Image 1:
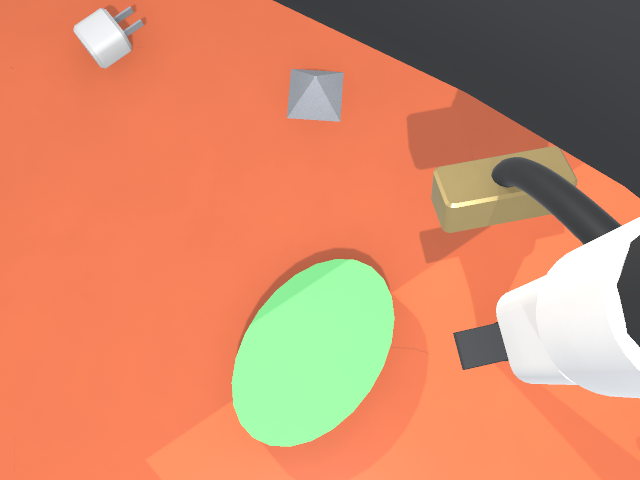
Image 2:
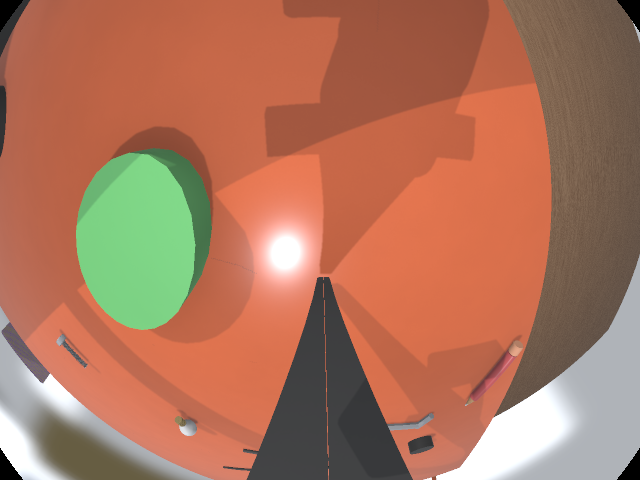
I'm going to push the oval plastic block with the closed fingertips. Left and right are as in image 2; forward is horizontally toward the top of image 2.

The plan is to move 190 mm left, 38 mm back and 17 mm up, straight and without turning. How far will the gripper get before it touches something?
About 76 mm

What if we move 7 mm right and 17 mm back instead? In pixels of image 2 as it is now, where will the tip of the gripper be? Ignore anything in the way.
(335, 306)
